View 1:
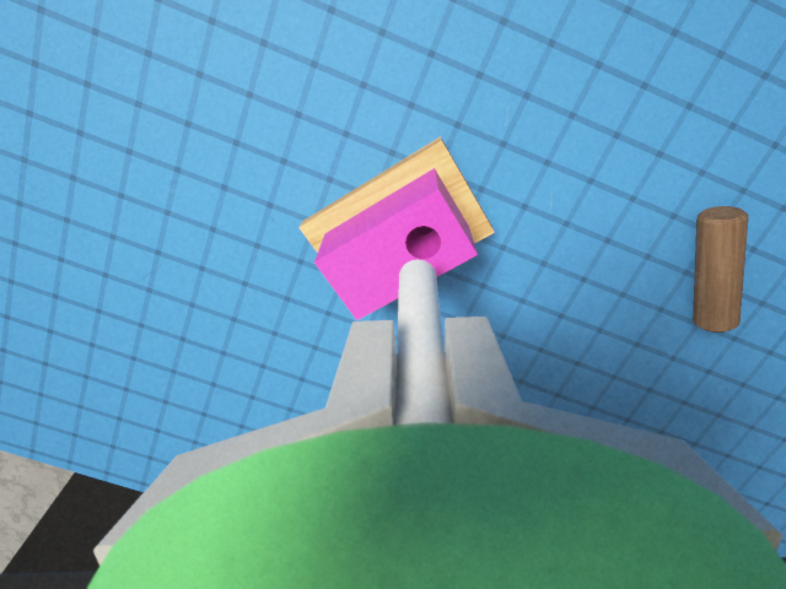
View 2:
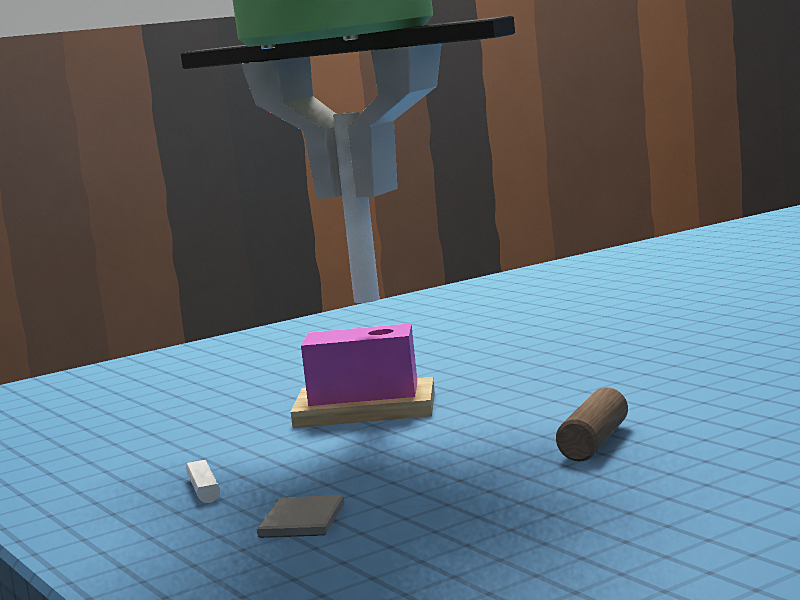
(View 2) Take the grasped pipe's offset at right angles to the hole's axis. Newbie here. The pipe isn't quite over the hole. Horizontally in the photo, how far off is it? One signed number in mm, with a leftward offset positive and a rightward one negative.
+4 mm
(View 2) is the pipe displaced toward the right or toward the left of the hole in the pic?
toward the left
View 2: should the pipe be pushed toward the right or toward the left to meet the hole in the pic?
toward the right
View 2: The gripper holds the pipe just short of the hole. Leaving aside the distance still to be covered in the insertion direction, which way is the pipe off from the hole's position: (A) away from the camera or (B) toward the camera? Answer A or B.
B
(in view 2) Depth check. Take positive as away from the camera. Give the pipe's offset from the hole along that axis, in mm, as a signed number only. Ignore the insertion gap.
-2
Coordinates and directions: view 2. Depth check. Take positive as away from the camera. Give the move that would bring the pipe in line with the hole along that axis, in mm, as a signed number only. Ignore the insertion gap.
+2
